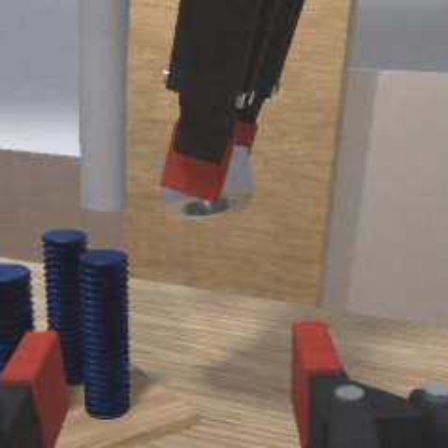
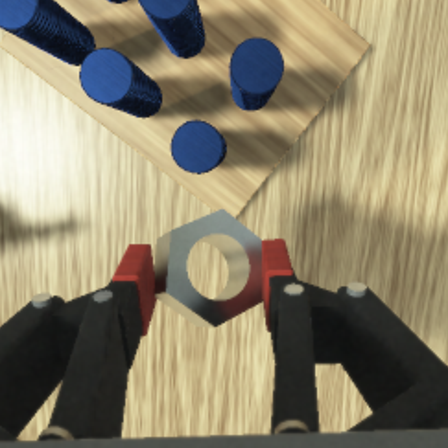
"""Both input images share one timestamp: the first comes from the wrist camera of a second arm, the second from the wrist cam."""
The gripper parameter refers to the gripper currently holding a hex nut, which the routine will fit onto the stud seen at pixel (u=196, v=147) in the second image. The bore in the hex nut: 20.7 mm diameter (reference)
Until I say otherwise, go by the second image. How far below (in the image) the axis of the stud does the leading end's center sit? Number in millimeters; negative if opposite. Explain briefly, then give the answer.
Leading end at (200, 271), stud at (196, 147)
Gap along the axis ≈ 22.9 mm
Pushed straight on, it lands at (204, 257)
Its miss has a component of 109.7 px down in the image
Scale that way ≈ 2.64 px/mm
Offset = 109.7 / 2.64 = 41.6 mm
=> 41.6
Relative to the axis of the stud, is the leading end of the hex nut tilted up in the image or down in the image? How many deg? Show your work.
Leading end at (200, 271)
10 mm back along its center line: (210, 269)
If it were straight, that would be at (197, 279)
The difference has a component of 9.5 px up in the image
At about 3.02 px/mm, that's 9.5 / 3.02 = 3.1 mm
Its tail end leans asin(3.1 / 10) = 18° that way, so its leading end points down in the image
=> 18 deg down
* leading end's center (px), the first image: (208, 206)
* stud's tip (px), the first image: (103, 255)
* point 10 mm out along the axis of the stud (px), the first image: (103, 230)
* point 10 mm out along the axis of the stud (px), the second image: (194, 147)
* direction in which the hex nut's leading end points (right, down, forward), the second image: [-0.40, 0.12, 0.91]
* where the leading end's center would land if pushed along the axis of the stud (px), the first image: (206, 266)
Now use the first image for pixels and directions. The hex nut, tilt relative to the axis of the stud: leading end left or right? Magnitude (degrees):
9 deg right
